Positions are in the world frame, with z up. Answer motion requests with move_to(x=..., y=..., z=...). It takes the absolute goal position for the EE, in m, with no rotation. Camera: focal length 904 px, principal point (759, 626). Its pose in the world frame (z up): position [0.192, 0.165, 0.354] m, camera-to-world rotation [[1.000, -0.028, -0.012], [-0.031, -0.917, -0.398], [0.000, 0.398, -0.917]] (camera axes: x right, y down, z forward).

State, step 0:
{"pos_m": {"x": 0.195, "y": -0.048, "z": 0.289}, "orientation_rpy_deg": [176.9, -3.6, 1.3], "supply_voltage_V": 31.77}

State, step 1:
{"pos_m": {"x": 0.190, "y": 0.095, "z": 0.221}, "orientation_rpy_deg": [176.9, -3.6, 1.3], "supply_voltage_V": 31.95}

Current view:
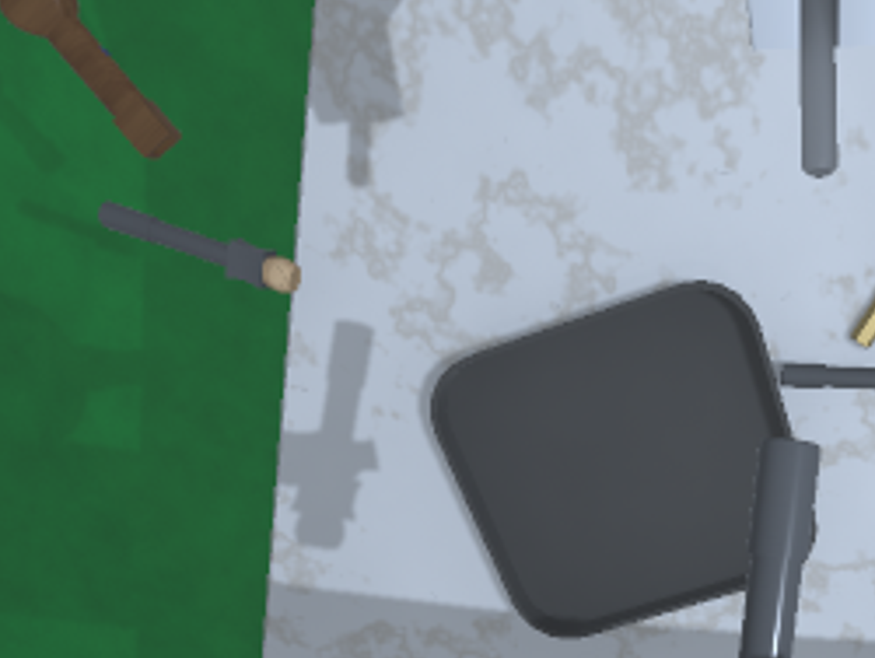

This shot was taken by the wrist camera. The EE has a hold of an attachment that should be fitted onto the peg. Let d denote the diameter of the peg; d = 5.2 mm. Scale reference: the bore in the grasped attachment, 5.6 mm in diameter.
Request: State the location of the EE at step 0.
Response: {"x": 0.195, "y": -0.048, "z": 0.289}
